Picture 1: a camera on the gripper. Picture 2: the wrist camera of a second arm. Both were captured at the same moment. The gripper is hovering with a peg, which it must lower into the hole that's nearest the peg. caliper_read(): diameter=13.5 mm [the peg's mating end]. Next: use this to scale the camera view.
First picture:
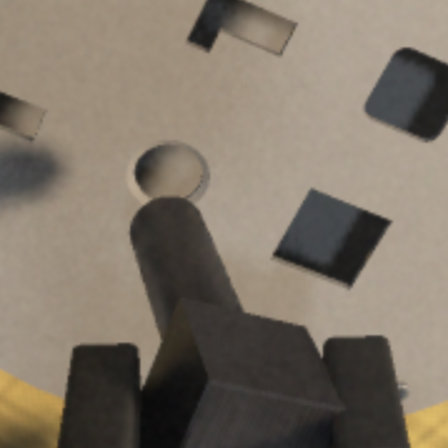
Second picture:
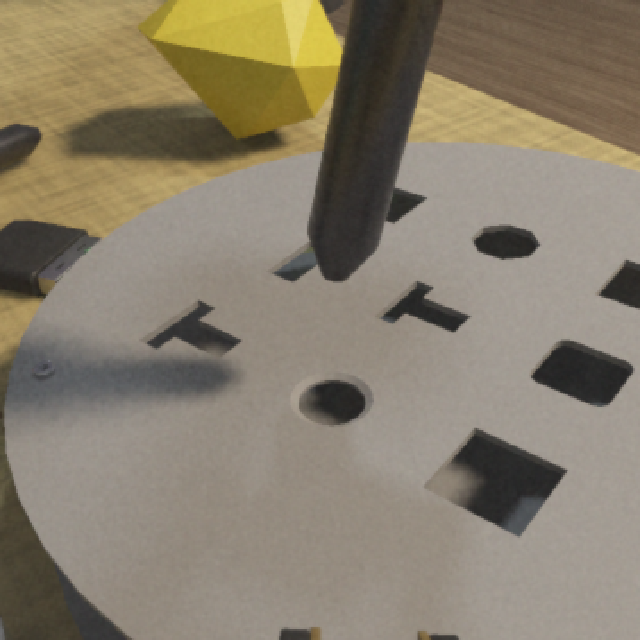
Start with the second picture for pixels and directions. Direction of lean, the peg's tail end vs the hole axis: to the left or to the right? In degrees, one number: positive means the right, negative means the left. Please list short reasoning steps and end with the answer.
Leading end at (334, 275)
30 mm back along its center line: (371, 117)
If it were straight, that would be at (331, 116)
The difference has a component of 39.4 px to the right
At about 6.12 px/mm, that's 39.4 / 6.12 = 6.4 mm
Its tail end leans asin(6.4 / 30) = 12° that way, so its leading end points to the left
=> 12
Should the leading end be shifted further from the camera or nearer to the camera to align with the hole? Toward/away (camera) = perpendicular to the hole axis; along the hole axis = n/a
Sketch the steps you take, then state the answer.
The second picture: leading end at (334, 275), hole at (331, 398)
The first picture: leading end at (159, 210), hole at (168, 176)
Let g be the gap along the axis, d the offset away from the second picture's camera, and s the offset to the right in the second picture
s ≈ 0.9 mm
In the second picture it looks 23.3 mm out along the axis: 0.75 g + 0.67 d = 23.3
In the first picture it looks 6.3 mm out along the axis: 0.5 g - 0.83 d - 0.25 s = 6.3
Solving: g = 24.8 mm, d = 7.1 mm
=> Nearer
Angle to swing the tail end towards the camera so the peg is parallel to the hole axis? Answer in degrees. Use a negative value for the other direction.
2
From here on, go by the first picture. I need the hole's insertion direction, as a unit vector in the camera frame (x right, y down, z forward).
[-0.04, -0.46, 0.89]
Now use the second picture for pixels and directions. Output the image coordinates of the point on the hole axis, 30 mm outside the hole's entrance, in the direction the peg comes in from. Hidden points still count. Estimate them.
(329, 272)
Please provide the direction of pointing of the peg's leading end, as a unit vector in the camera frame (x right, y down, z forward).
[-0.18, 0.73, 0.66]
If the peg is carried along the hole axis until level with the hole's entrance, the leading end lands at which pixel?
(335, 375)
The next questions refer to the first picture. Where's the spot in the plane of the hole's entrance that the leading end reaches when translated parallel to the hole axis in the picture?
(164, 145)
